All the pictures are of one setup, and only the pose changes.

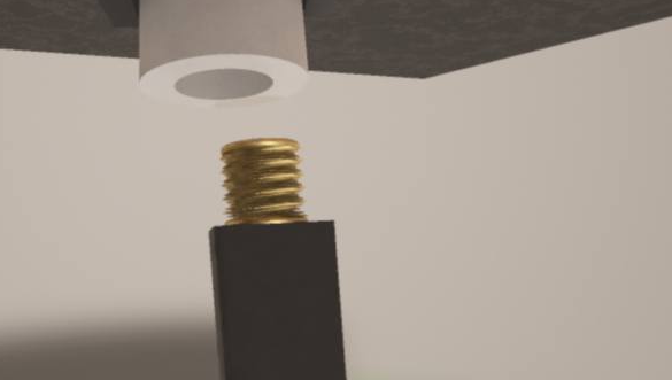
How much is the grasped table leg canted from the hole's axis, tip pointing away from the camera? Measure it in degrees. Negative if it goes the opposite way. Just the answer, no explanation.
1

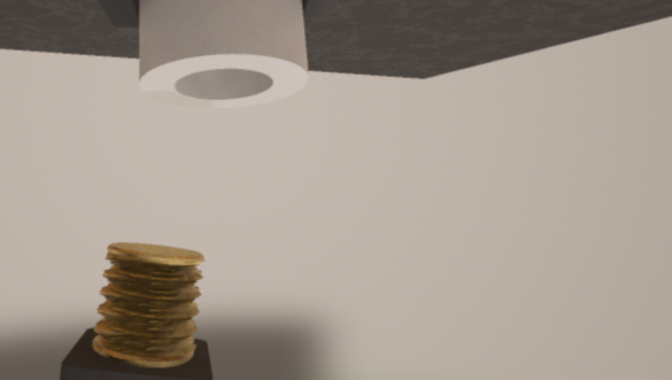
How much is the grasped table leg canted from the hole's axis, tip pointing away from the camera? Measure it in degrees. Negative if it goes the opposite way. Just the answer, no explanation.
-5

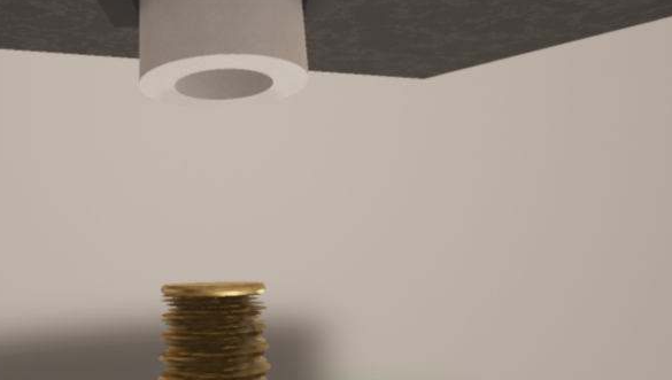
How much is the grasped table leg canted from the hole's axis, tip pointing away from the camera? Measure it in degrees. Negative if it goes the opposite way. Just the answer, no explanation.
2

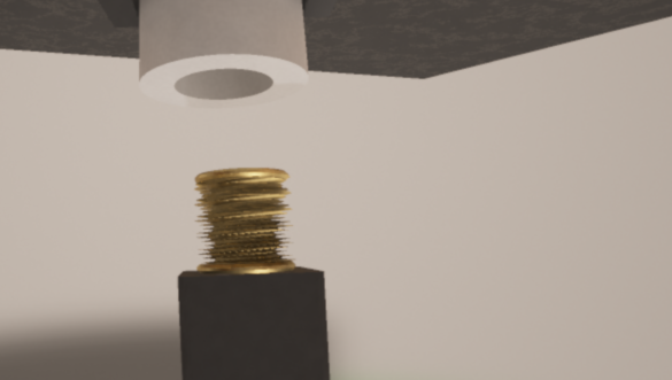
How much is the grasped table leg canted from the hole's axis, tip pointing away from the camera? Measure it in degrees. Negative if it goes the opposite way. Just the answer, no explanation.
0
